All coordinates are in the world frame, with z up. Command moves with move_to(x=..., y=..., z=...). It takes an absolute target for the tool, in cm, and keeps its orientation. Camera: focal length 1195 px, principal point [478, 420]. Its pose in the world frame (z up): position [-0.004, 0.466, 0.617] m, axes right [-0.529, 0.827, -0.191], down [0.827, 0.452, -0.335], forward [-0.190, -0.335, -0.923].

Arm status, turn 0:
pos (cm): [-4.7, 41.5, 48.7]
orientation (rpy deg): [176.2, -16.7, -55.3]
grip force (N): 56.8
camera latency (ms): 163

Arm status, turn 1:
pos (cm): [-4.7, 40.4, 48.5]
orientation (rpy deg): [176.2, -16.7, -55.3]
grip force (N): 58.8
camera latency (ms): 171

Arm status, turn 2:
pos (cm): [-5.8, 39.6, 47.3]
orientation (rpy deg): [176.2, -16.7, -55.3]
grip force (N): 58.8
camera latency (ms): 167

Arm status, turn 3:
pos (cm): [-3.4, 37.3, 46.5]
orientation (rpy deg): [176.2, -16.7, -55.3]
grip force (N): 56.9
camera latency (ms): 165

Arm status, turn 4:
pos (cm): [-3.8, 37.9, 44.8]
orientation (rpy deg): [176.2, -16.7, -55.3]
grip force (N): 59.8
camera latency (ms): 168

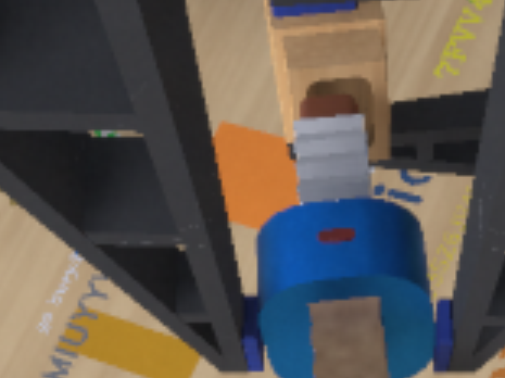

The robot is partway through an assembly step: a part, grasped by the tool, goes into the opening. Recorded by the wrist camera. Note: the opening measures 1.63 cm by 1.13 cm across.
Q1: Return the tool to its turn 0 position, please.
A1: move_to(x=-4.7, y=41.5, z=48.7)
